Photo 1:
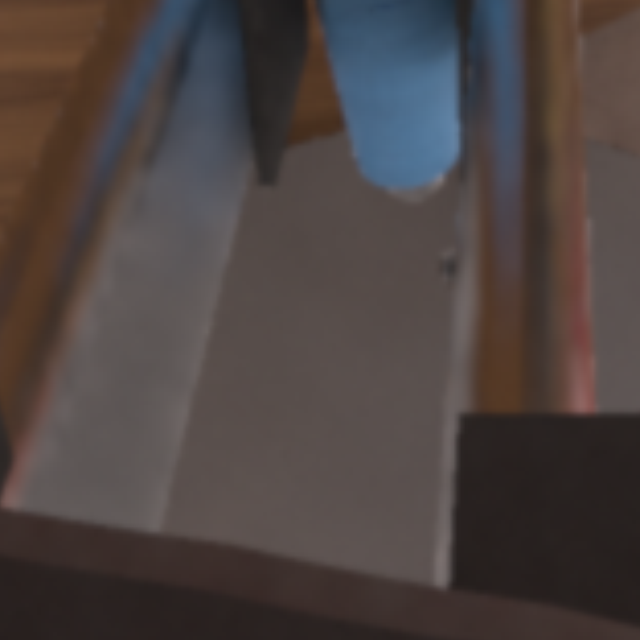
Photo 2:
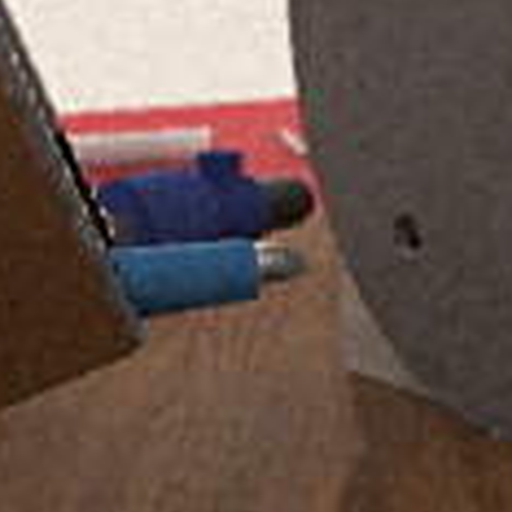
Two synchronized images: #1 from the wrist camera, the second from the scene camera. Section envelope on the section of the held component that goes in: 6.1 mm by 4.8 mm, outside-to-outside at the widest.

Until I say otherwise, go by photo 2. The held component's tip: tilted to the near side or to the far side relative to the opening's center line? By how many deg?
15° to the near side
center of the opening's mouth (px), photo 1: (471, 261)
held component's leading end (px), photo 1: (413, 189)
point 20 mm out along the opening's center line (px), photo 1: (413, 180)
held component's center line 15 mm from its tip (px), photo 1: (401, 99)
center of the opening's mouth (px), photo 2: (406, 238)
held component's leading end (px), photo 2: (301, 263)
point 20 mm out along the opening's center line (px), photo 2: (274, 257)
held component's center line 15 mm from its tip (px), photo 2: (190, 277)
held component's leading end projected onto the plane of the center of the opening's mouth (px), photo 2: (409, 248)
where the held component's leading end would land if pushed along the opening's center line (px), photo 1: (461, 254)

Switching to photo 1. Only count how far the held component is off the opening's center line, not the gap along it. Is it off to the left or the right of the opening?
left

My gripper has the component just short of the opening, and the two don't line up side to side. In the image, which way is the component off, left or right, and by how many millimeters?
Left, 1.1 mm
